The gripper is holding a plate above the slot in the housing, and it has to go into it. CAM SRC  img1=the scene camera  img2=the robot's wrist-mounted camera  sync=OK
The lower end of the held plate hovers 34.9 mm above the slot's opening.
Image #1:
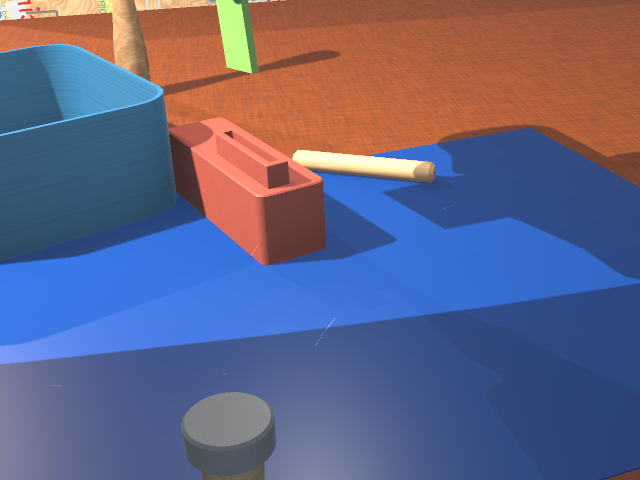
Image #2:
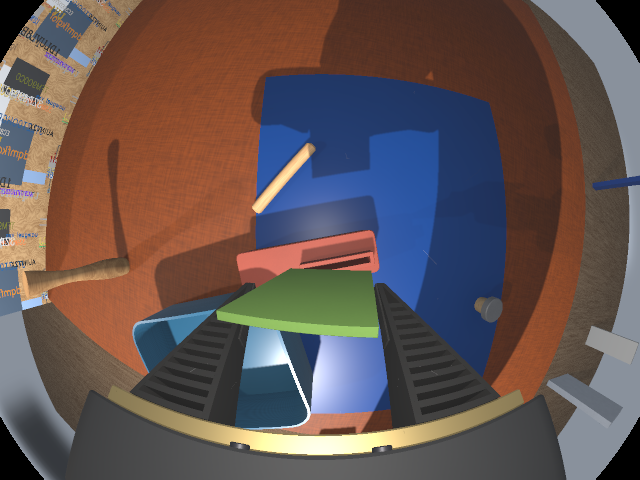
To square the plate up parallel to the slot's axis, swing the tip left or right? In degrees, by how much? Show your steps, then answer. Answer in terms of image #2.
Tip at [329, 272]
50 mm back along its center line: [310, 298]
If it were straight, that would be at [334, 295]
The difference has a component of 24.0 px left
At about 2.63 px/mm, that's 24.0 / 2.63 = 9.1 mm
Its tail end leans asin(9.1 / 50) = 10° that way, so its tip points right
So: left, 10°
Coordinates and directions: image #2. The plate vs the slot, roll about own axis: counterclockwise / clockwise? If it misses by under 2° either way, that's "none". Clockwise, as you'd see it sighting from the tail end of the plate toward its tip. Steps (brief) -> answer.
Across its tip, its midline runs from [290, 270] to [371, 273]
Matched to the slot, that would run from [291, 277] to [370, 265]
So it's rolled about 10° clockwise
So: clockwise
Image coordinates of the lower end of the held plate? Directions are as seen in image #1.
[242, 70]
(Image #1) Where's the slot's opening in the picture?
[249, 145]
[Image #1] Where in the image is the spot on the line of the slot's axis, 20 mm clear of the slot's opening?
[246, 105]
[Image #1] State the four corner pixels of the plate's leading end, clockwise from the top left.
[226, 67], [233, 66], [259, 72], [252, 74]
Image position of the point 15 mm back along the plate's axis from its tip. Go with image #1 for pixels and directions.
[236, 37]
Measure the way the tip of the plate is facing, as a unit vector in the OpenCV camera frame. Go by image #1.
[0.13, 0.95, 0.29]
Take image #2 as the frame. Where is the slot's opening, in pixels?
[337, 265]
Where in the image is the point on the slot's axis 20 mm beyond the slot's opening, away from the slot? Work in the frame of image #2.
[339, 269]
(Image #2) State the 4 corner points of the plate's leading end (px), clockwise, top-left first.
[290, 268], [371, 270], [371, 275], [290, 273]
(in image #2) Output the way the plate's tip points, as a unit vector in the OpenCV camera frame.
[0.19, -0.06, 0.98]
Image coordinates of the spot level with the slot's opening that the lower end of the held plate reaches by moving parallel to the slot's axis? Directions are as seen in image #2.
[328, 264]
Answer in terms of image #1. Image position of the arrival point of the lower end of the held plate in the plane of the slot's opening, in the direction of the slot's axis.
[247, 140]
